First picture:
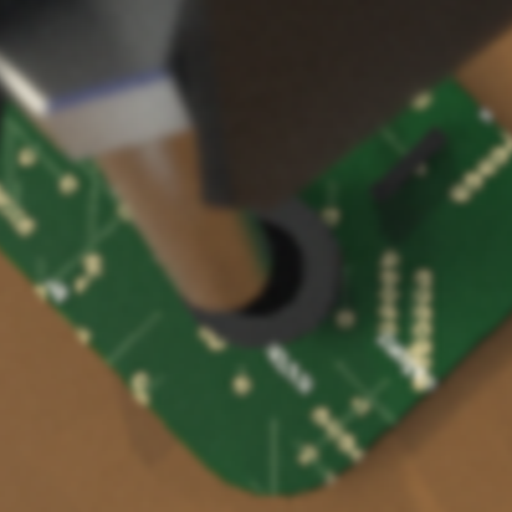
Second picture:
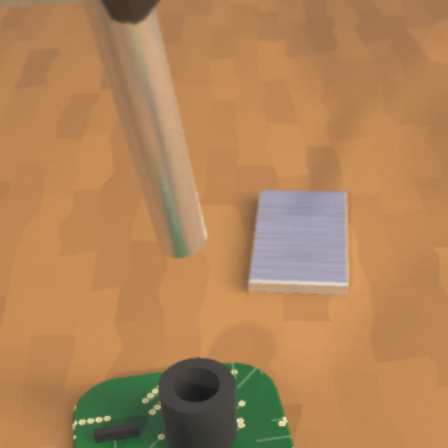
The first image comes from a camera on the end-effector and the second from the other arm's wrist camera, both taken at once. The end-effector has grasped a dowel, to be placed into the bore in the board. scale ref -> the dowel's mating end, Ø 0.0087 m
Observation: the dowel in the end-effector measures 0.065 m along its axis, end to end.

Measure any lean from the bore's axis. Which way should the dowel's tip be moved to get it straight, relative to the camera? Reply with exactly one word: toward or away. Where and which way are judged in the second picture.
toward
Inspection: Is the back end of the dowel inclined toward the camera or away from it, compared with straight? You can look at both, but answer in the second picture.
The back end is inclined 11° toward the camera.
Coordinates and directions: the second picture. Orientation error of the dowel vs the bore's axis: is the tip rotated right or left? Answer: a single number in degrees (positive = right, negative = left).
7
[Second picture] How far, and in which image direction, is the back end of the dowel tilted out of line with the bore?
7° to the left
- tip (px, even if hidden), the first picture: (220, 262)
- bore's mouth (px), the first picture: (256, 268)
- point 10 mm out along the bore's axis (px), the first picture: (247, 266)
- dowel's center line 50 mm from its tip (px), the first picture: (121, 74)
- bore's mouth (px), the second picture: (196, 384)
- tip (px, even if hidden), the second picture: (182, 241)
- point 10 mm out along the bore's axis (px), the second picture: (193, 351)
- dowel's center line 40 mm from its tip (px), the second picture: (125, 27)
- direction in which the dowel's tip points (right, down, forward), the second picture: [0.15, 0.50, 0.85]
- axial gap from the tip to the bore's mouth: 36.9 mm
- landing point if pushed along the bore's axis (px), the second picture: (196, 384)
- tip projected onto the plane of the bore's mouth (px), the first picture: (256, 268)
